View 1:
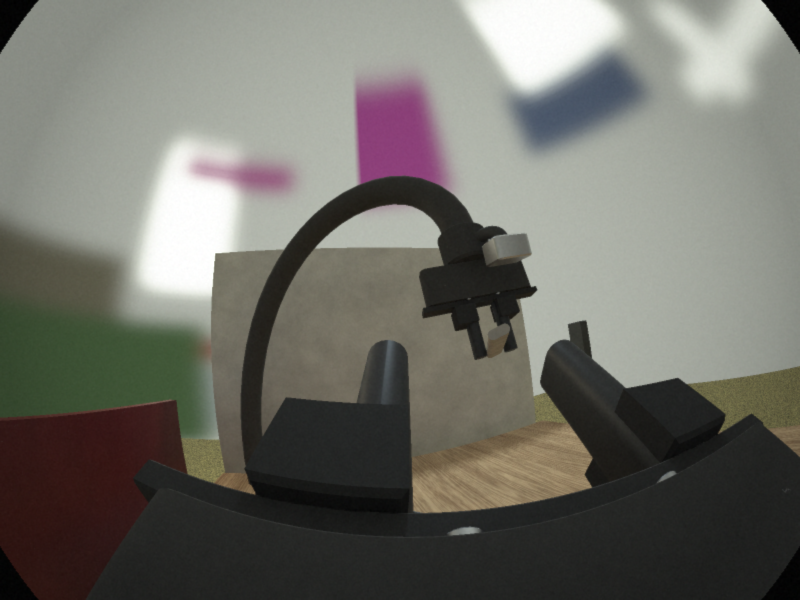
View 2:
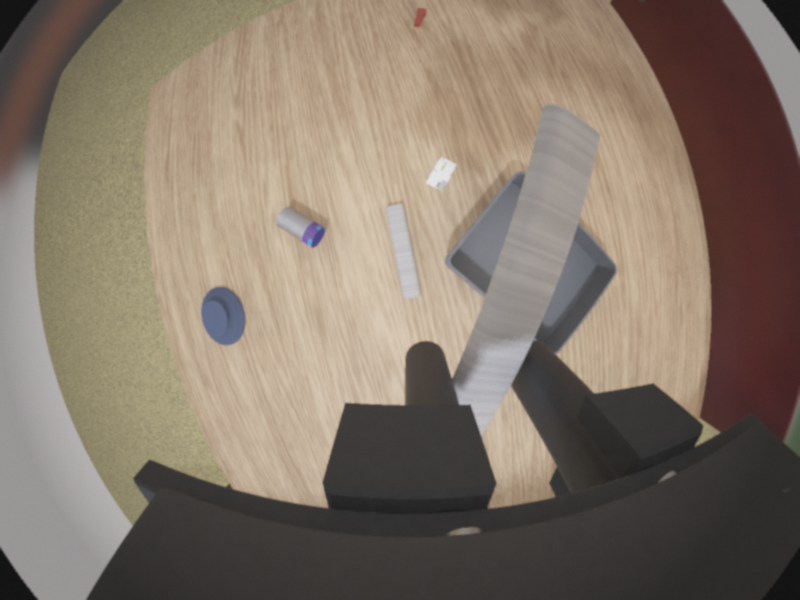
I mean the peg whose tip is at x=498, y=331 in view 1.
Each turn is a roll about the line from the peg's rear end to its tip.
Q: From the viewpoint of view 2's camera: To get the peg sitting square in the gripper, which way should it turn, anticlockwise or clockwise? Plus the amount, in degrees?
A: anticlockwise, 10°
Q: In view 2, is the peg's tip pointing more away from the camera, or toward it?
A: away
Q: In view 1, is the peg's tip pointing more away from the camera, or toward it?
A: toward
